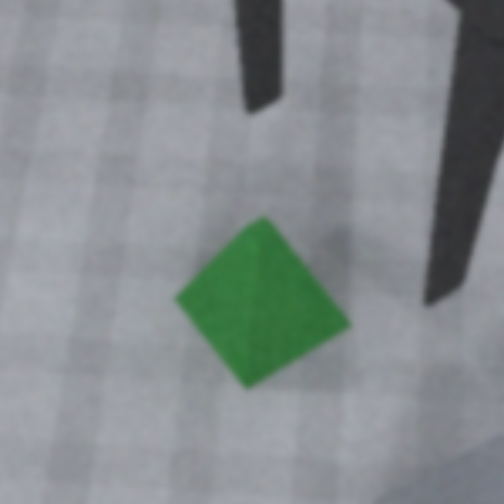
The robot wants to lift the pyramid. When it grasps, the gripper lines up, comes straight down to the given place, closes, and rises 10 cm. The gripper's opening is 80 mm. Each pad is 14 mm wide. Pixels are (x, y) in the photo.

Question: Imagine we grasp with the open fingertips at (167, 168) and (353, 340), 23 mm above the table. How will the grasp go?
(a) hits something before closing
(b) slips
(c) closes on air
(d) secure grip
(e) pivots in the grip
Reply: d
